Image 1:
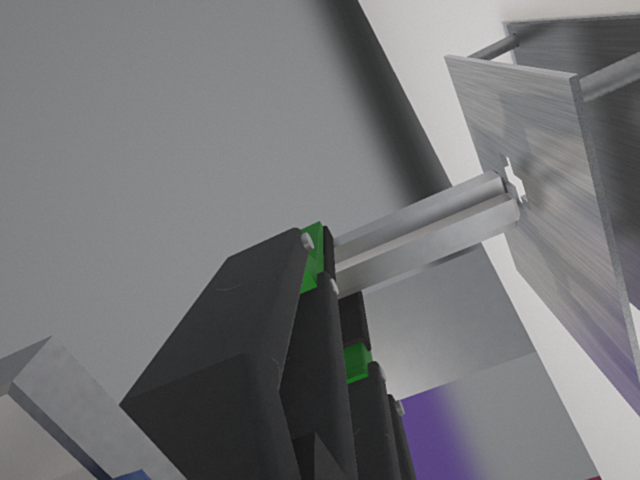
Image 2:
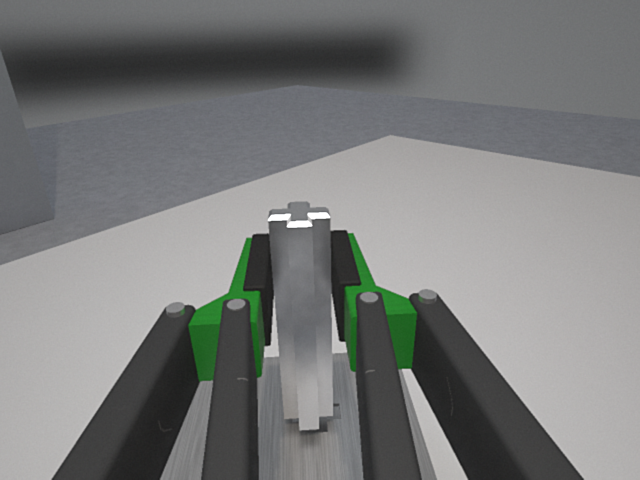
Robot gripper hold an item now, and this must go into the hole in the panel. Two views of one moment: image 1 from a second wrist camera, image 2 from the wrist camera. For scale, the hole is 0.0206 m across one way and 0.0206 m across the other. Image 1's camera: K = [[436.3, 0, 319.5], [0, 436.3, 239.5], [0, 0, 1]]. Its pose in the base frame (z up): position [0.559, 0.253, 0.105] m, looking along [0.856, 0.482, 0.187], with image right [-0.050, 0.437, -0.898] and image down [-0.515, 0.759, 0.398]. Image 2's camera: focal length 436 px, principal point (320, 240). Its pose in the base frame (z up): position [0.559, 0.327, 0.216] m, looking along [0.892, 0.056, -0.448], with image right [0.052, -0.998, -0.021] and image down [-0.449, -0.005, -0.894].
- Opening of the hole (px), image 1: (512, 181)
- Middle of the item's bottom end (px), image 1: (507, 197)
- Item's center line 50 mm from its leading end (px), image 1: (372, 253)
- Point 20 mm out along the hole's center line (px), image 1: (456, 205)
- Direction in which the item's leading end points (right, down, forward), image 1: [0.90, -0.39, -0.20]
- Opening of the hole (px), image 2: (316, 412)
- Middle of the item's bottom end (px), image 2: (308, 412)
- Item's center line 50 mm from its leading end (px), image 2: (303, 313)
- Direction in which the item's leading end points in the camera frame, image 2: [0.02, 0.90, 0.43]
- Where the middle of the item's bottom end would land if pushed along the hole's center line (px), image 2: (308, 418)
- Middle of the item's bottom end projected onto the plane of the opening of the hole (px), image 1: (518, 192)
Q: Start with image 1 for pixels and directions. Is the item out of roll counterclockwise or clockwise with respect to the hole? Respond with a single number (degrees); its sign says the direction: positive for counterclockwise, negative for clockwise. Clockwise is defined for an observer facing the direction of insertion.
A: 0
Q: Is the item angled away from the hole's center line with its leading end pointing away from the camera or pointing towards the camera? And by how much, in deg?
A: Towards, 1 degree
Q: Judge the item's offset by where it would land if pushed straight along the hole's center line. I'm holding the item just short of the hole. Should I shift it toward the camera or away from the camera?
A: I should shift it away from the camera.
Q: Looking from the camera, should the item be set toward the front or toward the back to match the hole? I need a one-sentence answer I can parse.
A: It should be set toward the back.
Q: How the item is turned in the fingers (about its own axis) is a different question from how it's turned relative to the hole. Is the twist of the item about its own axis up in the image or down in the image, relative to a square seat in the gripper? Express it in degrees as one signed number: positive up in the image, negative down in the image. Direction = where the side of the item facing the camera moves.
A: 0
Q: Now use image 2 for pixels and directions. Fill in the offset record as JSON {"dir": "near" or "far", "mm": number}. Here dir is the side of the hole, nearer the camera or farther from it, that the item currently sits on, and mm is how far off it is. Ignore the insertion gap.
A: {"dir": "near", "mm": 2.8}
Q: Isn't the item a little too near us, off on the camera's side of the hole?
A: Yes
